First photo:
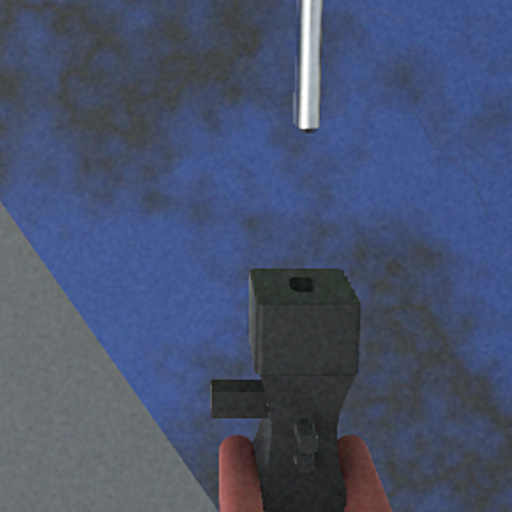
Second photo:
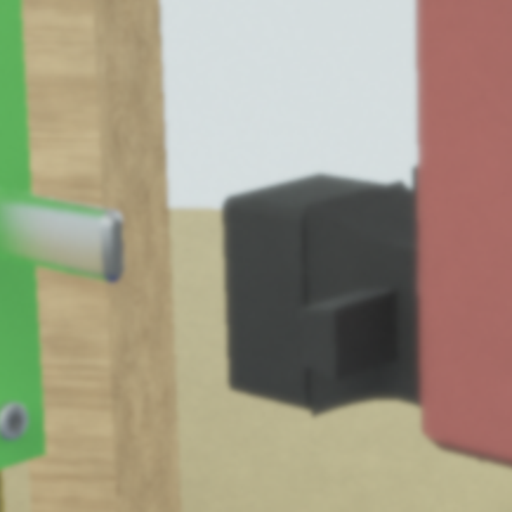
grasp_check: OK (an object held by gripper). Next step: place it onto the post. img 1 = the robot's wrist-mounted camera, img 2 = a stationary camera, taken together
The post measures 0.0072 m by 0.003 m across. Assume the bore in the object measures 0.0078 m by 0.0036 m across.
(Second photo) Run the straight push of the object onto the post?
Yes. It's lined up and straight, so guide it straight on.

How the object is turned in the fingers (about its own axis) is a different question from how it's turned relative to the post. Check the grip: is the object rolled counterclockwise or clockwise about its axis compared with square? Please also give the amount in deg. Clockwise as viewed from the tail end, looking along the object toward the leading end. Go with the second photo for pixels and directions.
0 degrees

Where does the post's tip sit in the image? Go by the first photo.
[306, 130]

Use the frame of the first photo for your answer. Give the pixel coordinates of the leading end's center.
[302, 284]

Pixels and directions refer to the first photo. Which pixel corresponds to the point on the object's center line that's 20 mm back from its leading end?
[298, 421]

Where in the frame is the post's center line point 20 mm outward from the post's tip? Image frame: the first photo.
[302, 277]

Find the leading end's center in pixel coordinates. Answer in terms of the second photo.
[275, 280]

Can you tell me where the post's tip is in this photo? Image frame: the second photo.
[117, 247]

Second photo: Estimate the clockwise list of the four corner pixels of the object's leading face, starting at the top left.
[218, 196], [323, 170], [328, 359], [225, 392]

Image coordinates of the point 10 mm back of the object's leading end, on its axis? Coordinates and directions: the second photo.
[358, 297]

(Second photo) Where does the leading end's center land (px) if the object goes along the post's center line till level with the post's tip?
[117, 247]

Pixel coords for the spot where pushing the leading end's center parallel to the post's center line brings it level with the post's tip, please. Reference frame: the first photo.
[306, 130]
